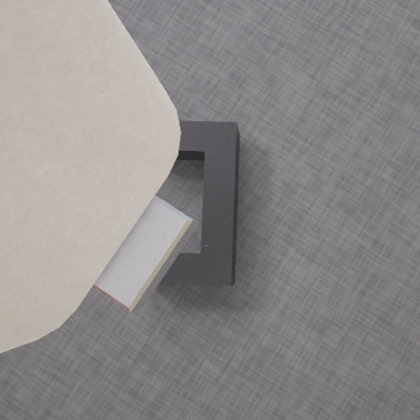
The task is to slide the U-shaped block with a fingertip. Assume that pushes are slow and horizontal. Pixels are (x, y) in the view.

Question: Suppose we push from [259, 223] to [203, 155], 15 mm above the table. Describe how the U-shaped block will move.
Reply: It slides, and turns counterclockwise by about 20° (seen from above).
